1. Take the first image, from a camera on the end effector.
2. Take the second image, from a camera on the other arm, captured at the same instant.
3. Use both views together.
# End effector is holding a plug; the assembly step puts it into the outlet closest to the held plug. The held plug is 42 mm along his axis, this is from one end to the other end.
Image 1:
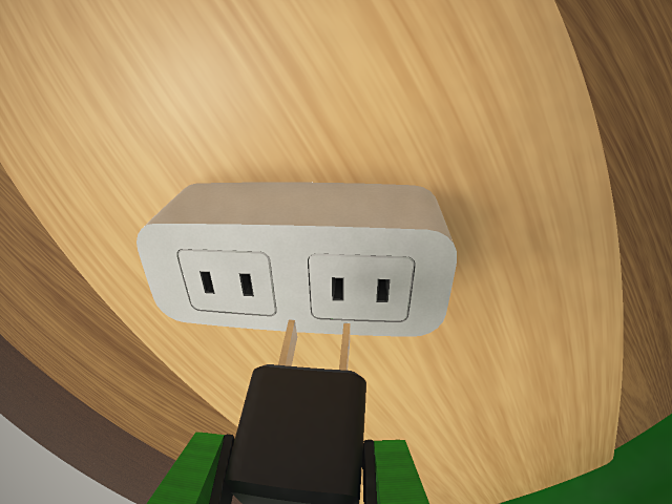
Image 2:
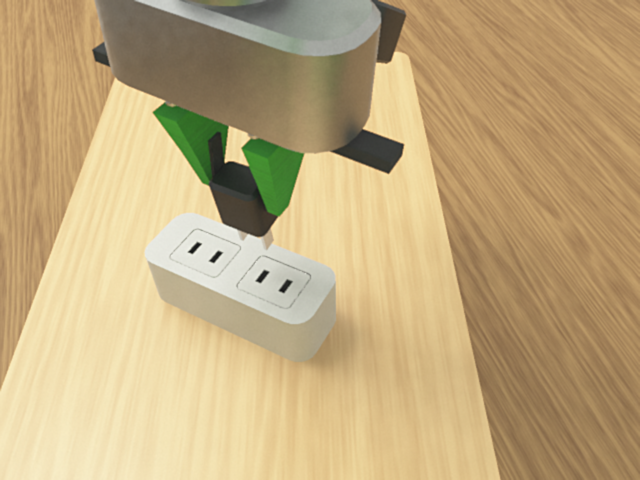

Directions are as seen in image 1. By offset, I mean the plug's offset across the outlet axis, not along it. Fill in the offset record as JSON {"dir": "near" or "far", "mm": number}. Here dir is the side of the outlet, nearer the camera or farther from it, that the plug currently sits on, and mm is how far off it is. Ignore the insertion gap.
{"dir": "near", "mm": 2.7}
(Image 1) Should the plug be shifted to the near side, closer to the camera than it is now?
No
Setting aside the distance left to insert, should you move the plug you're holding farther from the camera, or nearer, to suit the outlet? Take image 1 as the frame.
Farther
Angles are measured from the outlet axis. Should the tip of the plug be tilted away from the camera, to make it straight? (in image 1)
Yes
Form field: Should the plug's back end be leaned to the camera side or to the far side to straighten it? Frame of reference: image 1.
The back end should be leaned 7° to the camera side.
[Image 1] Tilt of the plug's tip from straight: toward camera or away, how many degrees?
Toward, 7°
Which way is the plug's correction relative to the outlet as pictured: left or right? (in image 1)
Right
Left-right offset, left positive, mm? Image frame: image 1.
9.3 mm
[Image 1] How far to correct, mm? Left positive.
-9.3 mm
